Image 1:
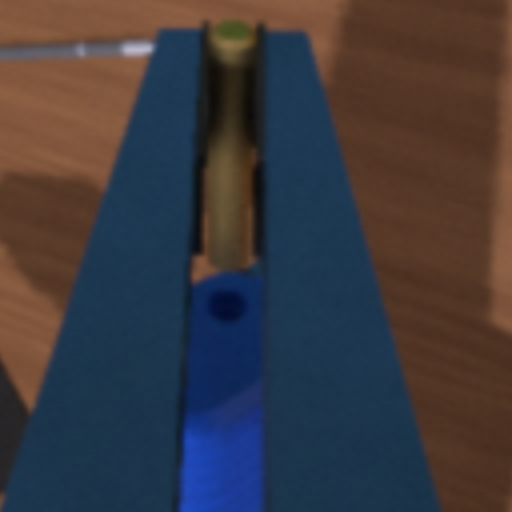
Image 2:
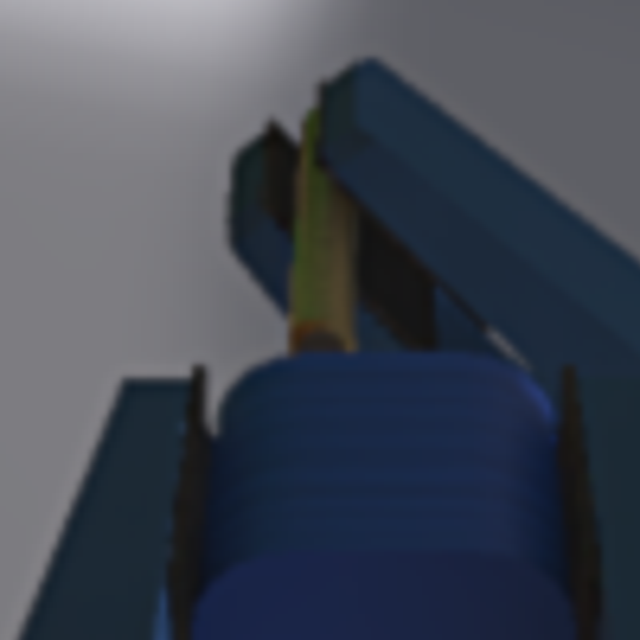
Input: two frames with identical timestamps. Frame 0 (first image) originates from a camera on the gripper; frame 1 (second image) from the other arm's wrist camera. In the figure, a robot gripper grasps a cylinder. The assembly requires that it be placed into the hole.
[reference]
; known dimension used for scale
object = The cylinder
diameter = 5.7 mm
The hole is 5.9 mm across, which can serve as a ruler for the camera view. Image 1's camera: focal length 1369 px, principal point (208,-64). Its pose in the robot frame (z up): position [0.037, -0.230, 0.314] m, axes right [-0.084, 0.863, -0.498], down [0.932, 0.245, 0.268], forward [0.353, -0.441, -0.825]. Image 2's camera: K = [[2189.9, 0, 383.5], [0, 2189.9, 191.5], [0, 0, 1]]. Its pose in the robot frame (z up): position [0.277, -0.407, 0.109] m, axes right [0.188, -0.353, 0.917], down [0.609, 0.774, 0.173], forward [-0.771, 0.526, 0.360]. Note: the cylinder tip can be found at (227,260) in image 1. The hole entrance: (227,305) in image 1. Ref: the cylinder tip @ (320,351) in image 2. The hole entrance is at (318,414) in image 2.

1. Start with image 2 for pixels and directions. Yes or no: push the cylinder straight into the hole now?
Yes. It's lined up and straight, so push it straight in.
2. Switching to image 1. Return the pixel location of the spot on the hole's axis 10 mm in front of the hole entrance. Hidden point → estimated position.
(228,253)
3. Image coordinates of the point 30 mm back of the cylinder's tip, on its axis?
(231,85)
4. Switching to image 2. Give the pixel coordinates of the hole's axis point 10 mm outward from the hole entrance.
(321,341)
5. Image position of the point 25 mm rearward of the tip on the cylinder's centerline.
(327,194)
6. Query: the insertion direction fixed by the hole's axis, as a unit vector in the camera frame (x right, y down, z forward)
[0.00, 0.53, -0.85]
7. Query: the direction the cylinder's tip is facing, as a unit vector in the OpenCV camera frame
[0.00, 0.53, -0.85]
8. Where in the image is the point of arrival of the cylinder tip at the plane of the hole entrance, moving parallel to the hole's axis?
(318,413)
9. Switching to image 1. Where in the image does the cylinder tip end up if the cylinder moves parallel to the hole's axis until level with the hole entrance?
(226,305)
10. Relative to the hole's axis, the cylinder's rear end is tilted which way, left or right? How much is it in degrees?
0.0 degrees
